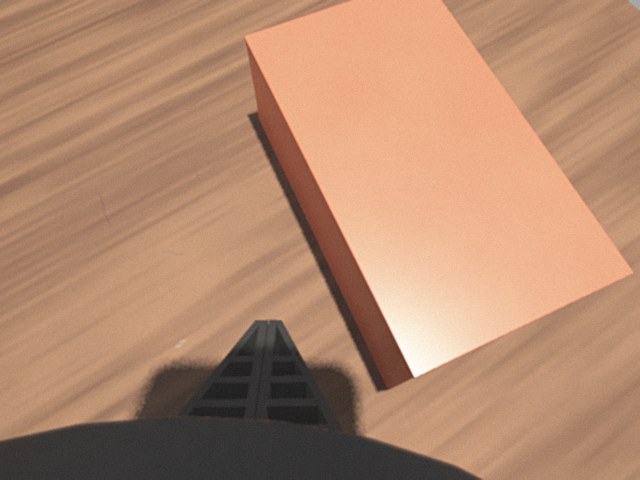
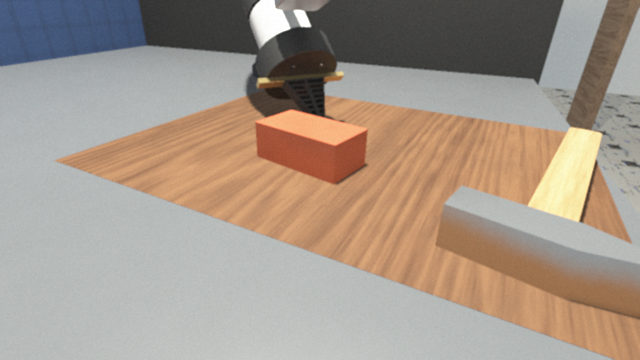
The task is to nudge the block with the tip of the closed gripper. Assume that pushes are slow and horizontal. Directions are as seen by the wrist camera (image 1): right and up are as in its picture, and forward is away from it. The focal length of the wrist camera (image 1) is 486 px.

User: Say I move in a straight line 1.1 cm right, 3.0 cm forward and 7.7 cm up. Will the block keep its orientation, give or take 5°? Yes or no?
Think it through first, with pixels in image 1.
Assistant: The push goes from (269, 333) to (318, 49).
In image 1, it goes mostly up.
The center of mass is at (406, 179). Projected to the push's height, it's at (405, 183).
The push's line passes left of the center of mass.
Pushing up, left of the center of mass, turns it clockwise.
Answer: No
